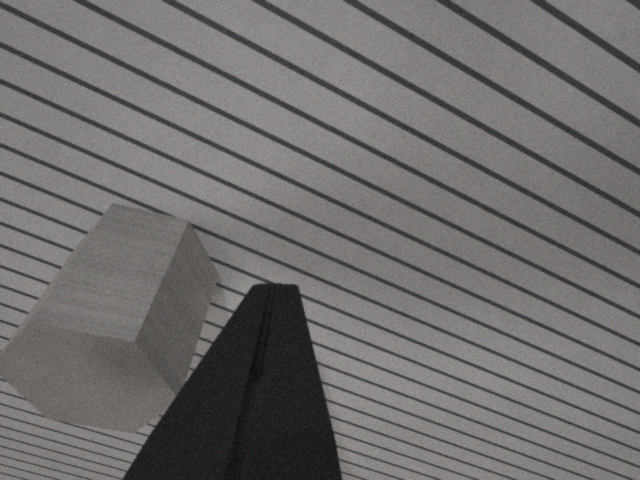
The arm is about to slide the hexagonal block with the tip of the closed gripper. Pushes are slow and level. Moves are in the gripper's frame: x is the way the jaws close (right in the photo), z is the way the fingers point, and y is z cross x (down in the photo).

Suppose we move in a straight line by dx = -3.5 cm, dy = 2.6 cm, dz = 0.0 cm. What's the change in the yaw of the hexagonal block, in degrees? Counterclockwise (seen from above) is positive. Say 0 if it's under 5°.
-46

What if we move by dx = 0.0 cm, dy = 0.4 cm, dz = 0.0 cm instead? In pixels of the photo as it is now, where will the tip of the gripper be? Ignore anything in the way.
(278, 301)

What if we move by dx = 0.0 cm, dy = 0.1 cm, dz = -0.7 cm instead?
(275, 313)

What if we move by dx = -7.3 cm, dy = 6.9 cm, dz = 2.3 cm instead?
(104, 380)
